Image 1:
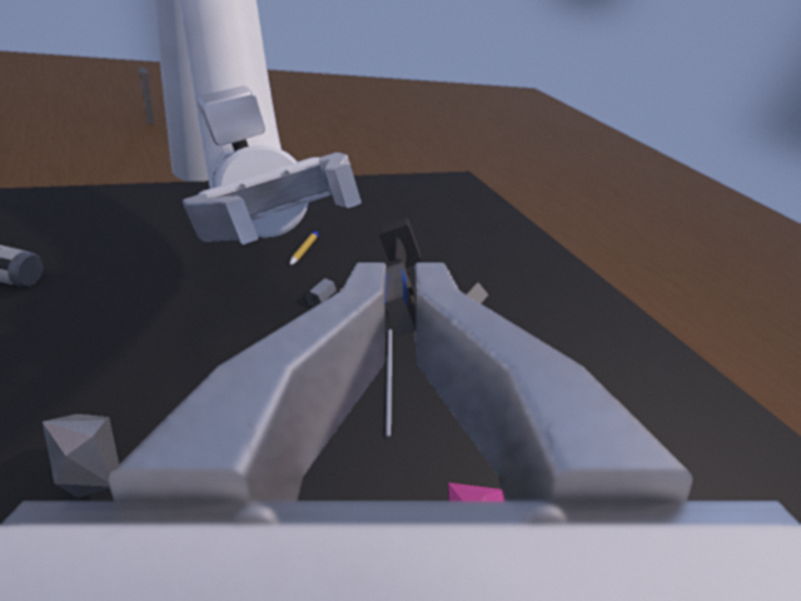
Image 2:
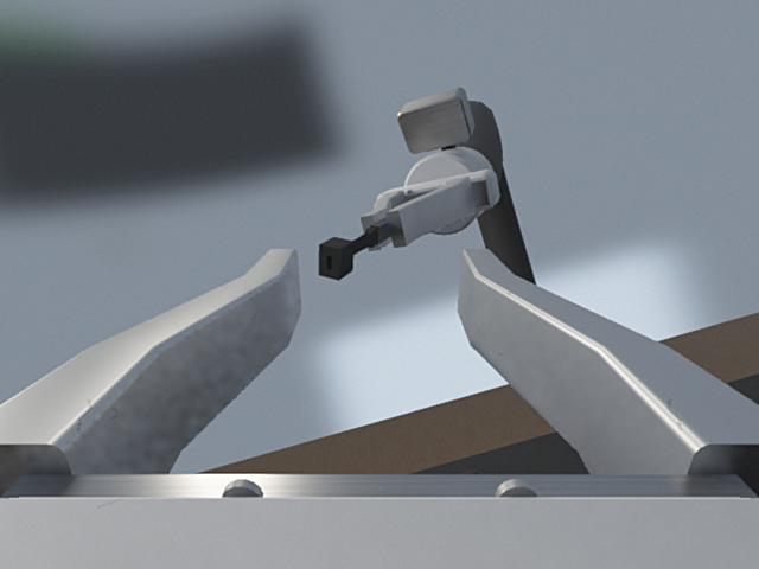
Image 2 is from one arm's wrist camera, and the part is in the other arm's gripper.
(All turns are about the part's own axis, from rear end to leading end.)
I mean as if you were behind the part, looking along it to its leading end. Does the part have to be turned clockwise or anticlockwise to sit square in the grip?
clockwise

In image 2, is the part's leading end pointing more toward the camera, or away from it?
toward
